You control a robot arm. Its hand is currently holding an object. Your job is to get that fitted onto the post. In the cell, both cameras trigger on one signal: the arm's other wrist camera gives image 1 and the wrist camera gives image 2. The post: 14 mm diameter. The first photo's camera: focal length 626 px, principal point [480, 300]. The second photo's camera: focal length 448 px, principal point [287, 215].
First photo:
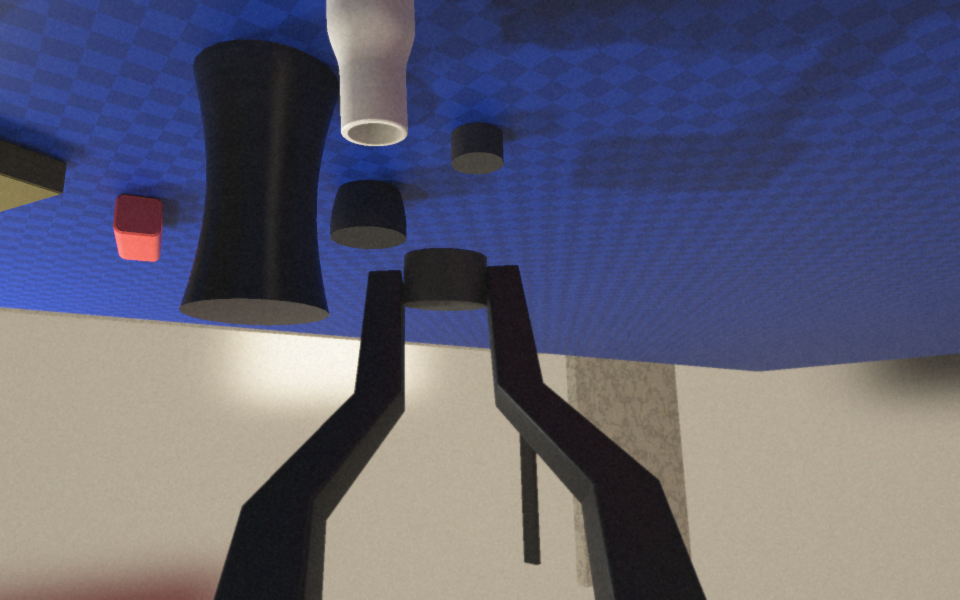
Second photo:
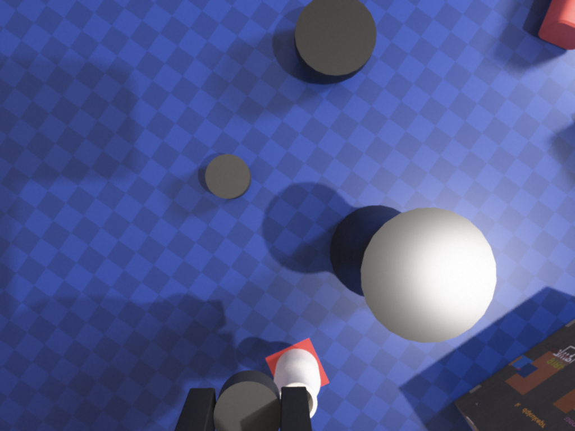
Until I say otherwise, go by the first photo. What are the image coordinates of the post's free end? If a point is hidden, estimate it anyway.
[374, 134]
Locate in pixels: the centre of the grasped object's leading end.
[445, 256]
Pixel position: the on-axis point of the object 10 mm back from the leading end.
[444, 301]
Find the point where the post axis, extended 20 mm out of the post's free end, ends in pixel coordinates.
[377, 226]
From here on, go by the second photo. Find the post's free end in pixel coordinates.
[297, 403]
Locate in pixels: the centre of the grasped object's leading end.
[249, 401]
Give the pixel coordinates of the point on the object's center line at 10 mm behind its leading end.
[248, 414]
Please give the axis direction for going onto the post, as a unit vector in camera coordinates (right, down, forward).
[0.02, 0.06, 1.00]
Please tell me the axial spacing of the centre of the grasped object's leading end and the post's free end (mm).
25
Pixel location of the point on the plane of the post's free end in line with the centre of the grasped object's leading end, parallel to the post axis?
[257, 376]
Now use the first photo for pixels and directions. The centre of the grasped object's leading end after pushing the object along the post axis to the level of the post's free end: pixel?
[440, 148]
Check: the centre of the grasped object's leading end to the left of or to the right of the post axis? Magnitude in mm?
14 mm right
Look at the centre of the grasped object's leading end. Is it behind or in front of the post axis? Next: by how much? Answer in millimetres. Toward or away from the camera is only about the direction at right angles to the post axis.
9 mm behind
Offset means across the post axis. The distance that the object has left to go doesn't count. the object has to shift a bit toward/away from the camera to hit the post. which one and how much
toward, 9 mm
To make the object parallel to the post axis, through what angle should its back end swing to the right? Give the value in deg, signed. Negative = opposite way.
3.7
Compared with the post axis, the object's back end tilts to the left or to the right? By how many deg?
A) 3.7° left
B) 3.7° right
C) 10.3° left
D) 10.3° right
A
